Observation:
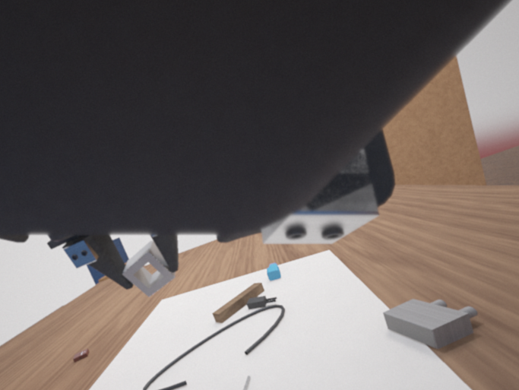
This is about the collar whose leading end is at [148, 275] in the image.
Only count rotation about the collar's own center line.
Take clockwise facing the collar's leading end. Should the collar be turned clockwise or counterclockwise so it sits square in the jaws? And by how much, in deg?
Clockwise, 18 deg

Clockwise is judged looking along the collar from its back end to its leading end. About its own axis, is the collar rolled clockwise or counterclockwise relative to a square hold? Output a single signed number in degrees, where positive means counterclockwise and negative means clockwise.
-18

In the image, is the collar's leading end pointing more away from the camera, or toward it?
Toward
